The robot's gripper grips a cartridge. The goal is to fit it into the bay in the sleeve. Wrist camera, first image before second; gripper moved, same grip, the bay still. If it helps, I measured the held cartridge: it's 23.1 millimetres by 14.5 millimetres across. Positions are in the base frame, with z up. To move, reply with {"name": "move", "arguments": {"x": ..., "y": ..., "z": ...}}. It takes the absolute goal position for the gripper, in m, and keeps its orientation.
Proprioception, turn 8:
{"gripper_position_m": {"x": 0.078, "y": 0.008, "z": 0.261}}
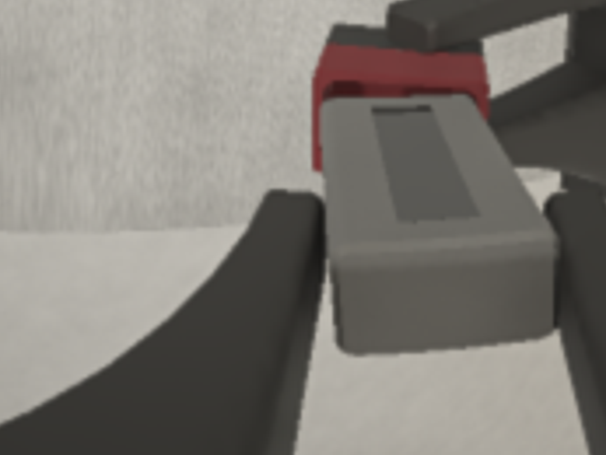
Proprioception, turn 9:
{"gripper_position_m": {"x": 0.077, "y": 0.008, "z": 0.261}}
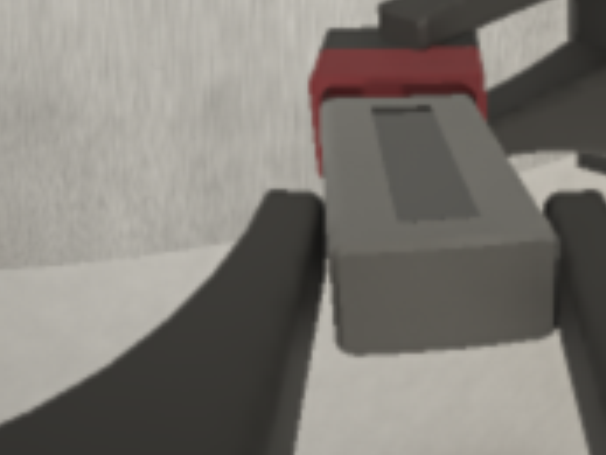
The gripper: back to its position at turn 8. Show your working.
Now at {"x": 0.077, "y": 0.008, "z": 0.261}
Move by {"x": 0.001, "y": 0.000, "z": 0.000}
x: 0.077 + 0.001 = 0.078
y: 0.008 + 0.000 = 0.008
z: 0.261 + 0.000 = 0.261
Answer: {"name": "move", "arguments": {"x": 0.078, "y": 0.008, "z": 0.261}}
